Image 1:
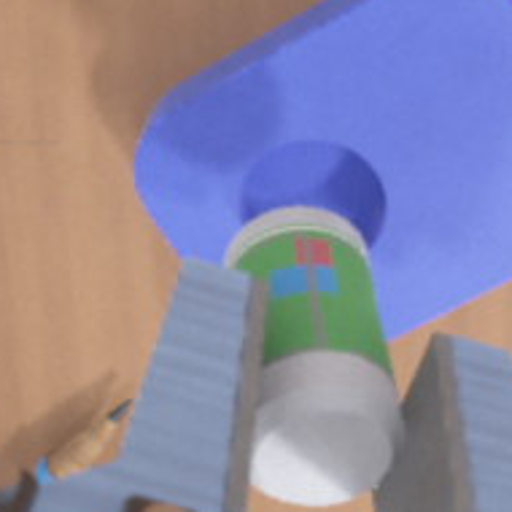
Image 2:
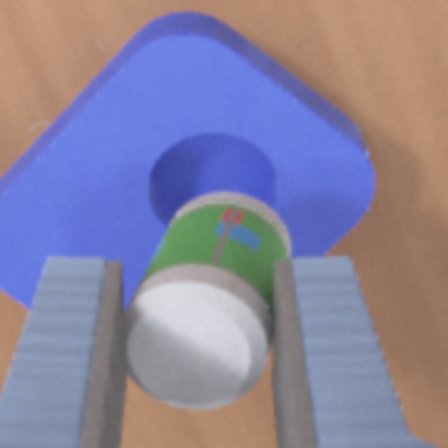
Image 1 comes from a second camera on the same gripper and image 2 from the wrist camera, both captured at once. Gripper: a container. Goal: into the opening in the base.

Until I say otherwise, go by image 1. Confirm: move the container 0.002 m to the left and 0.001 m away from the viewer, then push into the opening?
Not yet. That move goes the wrong way. Tilt the container's back end 7.0 degrees to the left and 9.3 degrees toward the viewer, pivoting on its leading end. Move the container 0.002 m to the right and 0.001 m away from the viewer. Then slide it straight in.
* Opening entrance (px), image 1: (312, 208)
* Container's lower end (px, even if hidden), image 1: (294, 257)
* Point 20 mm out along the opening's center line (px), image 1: (309, 269)
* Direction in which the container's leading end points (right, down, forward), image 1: [-0.12, -0.54, 0.83]
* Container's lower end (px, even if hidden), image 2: (229, 244)
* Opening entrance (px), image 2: (213, 190)
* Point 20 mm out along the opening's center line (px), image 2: (214, 245)
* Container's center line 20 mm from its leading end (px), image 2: (211, 295)
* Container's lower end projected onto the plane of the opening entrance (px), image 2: (227, 192)
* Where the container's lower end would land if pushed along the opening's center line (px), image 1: (298, 200)
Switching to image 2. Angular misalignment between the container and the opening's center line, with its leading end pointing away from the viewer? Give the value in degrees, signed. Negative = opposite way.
7.4
